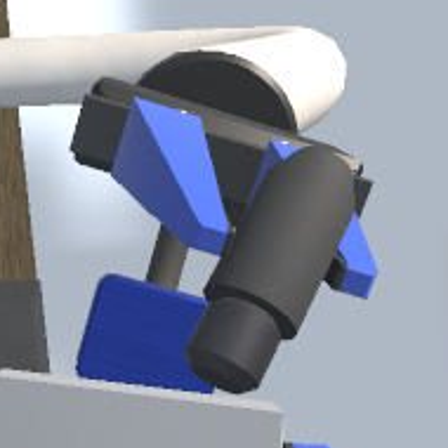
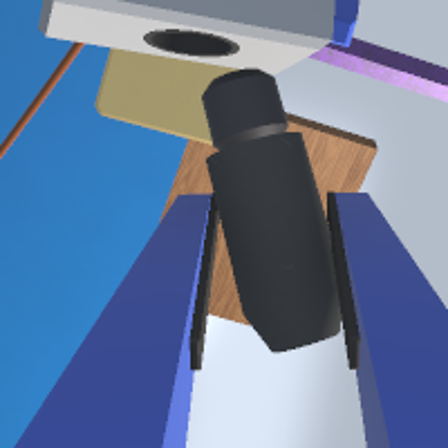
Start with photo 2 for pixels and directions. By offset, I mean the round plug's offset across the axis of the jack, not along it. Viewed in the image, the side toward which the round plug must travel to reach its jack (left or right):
Left
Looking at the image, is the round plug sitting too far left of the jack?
No
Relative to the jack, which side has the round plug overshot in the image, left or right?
Right
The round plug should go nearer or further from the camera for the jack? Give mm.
Nearer, 7 mm.
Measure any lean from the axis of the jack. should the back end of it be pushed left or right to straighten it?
left
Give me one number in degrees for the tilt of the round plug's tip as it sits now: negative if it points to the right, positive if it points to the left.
+20.1°
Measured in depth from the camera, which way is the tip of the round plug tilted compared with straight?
Away from the camera
